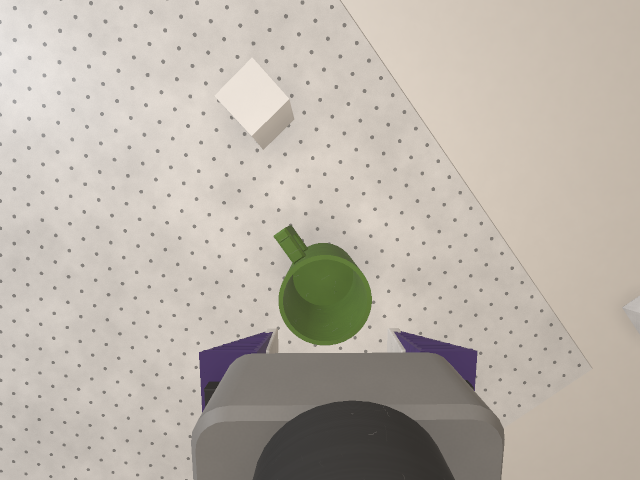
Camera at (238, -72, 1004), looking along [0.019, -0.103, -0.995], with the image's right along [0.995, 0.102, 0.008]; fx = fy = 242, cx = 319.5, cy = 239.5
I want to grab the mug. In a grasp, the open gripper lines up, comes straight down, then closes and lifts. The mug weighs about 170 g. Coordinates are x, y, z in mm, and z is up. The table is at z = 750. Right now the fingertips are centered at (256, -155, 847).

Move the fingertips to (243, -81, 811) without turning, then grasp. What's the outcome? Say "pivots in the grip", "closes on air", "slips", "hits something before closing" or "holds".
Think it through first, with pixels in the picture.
Open fingertips: (277, 226) and (370, 226)
Their height above the table: 61 mm
Way in: a finger hits the mug at (275, 236).
Answer: hits something before closing

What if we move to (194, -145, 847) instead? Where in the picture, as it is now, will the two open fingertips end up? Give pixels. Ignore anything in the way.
(186, 317) and (296, 317)

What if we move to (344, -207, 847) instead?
(395, 421) and (498, 420)
